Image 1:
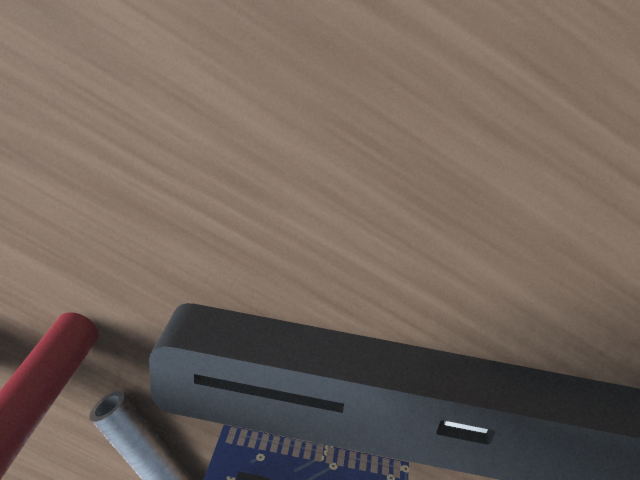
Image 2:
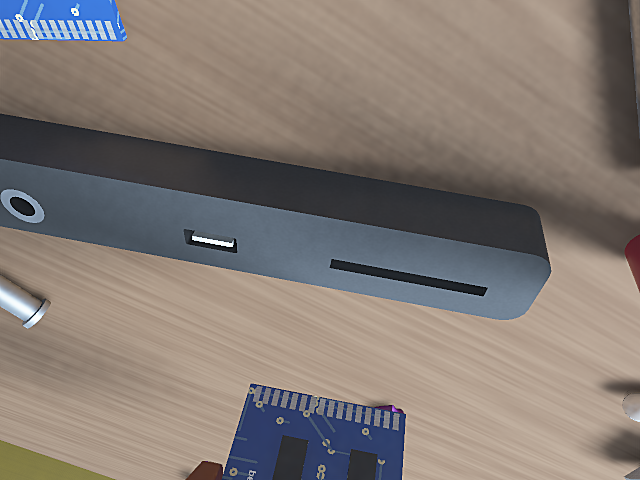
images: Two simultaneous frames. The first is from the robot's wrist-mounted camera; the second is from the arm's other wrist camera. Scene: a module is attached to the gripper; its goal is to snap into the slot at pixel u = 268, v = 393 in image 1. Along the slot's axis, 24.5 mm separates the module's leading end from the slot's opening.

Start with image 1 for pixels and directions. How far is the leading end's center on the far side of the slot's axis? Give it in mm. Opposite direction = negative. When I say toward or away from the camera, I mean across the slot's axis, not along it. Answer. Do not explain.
-17
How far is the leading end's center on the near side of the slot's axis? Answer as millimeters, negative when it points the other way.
17
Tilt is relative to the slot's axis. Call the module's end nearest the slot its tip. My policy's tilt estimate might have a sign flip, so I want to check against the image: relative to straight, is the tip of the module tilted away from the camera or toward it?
The tip is tilted away from the camera.
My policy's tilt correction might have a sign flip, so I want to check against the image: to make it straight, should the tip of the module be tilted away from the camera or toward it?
The tip should be tilted toward the camera.
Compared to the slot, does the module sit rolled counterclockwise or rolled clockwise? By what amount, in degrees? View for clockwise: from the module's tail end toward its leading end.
0 deg
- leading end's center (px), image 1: (315, 445)
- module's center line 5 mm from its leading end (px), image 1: (310, 468)
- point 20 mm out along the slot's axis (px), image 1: (247, 466)
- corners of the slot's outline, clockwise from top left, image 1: (194, 373), (344, 403), (342, 413), (194, 383)
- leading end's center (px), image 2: (327, 399)
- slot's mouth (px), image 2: (407, 277)
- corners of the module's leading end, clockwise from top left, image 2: (250, 382), (406, 413), (404, 416), (251, 386)
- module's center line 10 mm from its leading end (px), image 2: (319, 445)
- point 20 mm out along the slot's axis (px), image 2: (402, 352)
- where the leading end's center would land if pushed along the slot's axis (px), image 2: (343, 310)
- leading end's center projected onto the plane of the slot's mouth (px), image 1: (331, 352)
